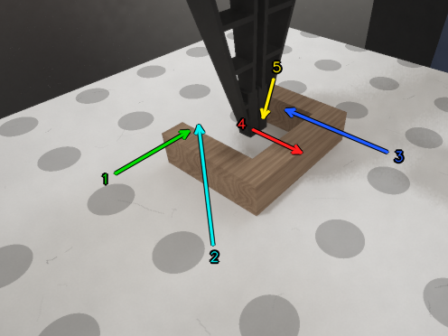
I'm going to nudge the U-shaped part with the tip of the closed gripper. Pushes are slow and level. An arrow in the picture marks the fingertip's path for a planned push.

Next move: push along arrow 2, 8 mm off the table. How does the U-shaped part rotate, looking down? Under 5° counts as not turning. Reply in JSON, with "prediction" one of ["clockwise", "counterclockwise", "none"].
{"prediction": "clockwise"}

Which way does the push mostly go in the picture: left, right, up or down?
up

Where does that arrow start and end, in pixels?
From (213, 244) to (198, 125)
